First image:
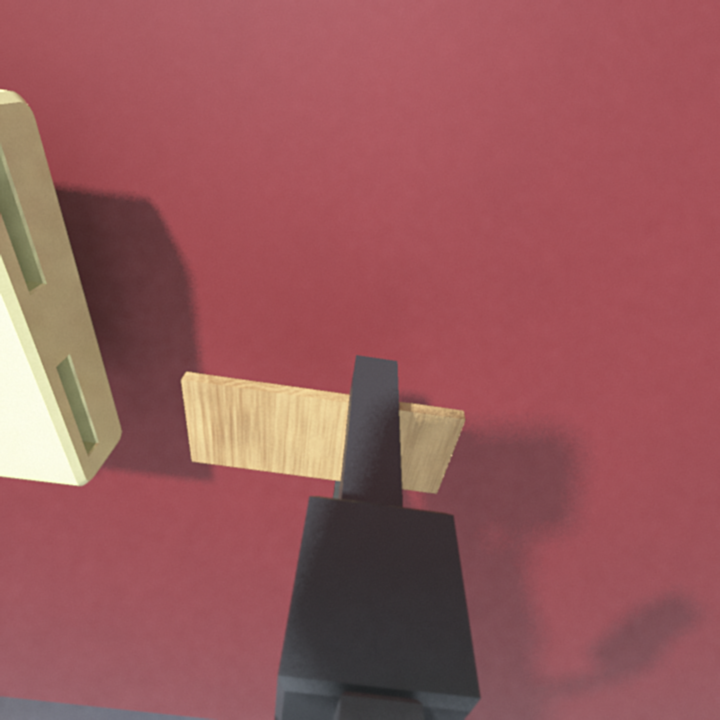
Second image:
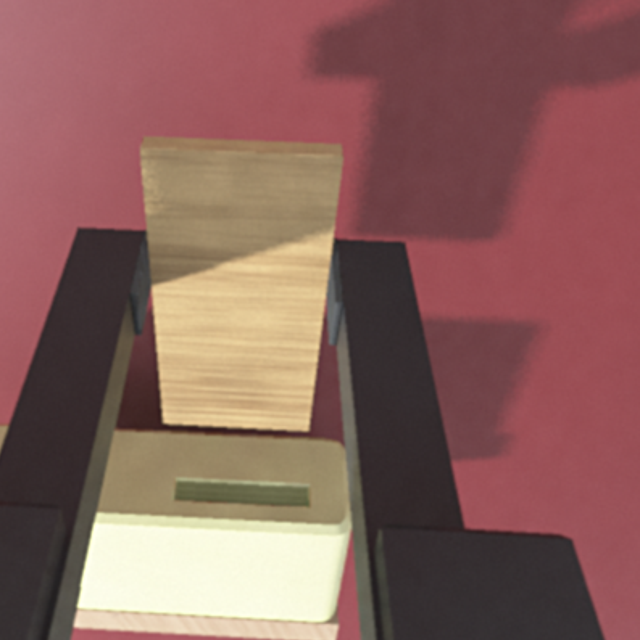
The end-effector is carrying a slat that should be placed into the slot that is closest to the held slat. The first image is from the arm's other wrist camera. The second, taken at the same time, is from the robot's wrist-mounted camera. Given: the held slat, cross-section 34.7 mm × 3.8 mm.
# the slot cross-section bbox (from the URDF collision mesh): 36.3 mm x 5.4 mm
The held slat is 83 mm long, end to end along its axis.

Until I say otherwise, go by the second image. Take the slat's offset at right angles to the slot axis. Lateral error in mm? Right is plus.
-1.4 mm
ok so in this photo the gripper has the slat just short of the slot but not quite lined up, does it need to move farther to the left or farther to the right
farther to the right
